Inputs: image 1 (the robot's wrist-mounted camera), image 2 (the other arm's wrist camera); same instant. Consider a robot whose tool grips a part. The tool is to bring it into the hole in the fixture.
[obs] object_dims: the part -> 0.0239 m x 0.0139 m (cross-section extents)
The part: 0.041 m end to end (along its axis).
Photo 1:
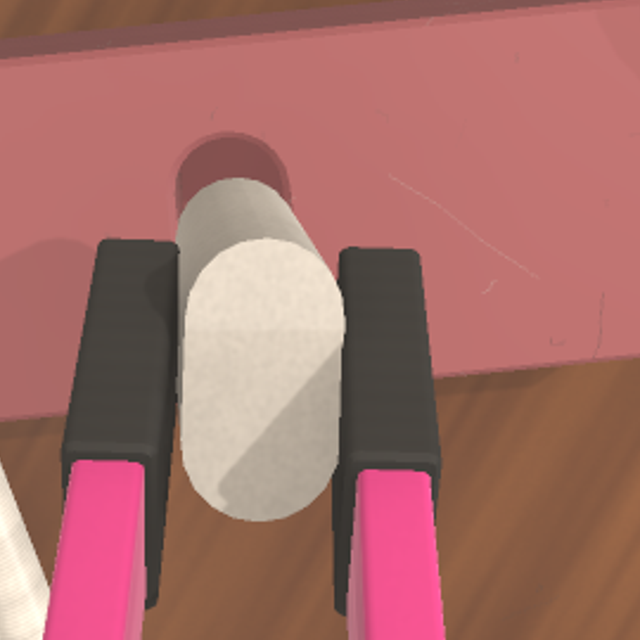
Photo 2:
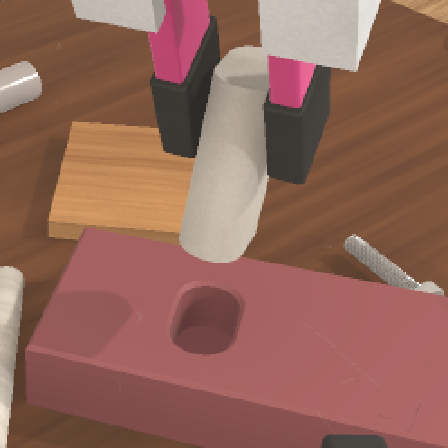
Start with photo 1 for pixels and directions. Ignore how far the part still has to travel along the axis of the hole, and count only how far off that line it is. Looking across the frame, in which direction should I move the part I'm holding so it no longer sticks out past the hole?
To the left.
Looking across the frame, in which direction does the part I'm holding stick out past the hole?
To the right.
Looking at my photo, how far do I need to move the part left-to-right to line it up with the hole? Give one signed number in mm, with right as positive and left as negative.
-1 mm
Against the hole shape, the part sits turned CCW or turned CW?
CW
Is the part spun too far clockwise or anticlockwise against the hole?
clockwise
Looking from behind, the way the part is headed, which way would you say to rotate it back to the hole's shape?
Counterclockwise.
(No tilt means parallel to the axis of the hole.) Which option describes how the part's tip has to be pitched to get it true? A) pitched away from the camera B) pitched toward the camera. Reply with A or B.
B
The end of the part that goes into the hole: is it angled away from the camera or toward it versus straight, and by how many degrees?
Away from the camera, 8°
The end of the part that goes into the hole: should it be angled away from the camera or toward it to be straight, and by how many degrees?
Toward the camera, 8°
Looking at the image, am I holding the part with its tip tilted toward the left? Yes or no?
Yes
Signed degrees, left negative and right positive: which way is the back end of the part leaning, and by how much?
+4°
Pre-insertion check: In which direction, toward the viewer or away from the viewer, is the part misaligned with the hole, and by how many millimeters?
Toward the viewer, 1 mm
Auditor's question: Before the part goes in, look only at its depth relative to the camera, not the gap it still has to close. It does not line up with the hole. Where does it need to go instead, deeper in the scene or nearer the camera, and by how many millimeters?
Deeper in the scene, 1 mm
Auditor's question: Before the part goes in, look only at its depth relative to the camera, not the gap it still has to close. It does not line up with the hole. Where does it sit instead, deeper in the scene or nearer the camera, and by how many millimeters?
Nearer the camera, 1 mm
